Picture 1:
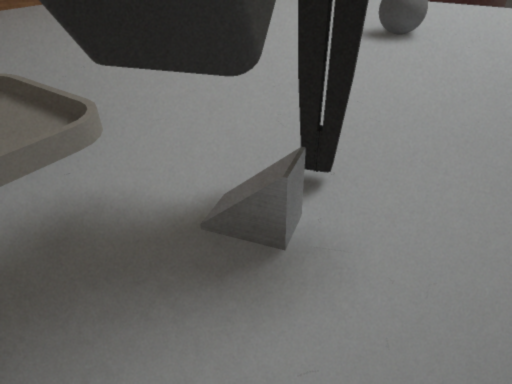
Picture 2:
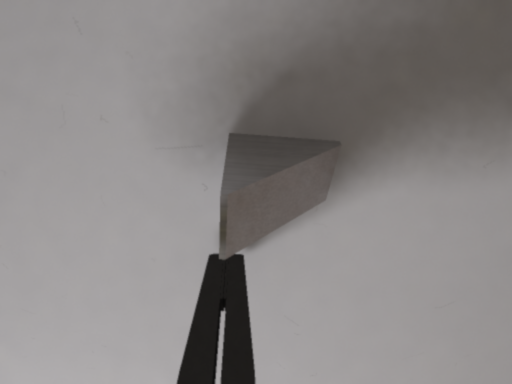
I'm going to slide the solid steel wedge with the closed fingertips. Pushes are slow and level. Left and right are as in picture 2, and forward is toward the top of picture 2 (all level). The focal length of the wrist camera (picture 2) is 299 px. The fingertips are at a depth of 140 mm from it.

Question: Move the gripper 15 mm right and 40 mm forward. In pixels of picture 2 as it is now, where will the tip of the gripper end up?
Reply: [259, 190]

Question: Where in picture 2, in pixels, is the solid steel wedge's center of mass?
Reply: [266, 184]

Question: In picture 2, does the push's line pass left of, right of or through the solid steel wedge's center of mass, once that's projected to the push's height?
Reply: Through it

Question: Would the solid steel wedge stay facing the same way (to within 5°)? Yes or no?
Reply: Yes

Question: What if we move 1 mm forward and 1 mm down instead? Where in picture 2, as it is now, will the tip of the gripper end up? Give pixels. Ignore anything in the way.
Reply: [227, 256]
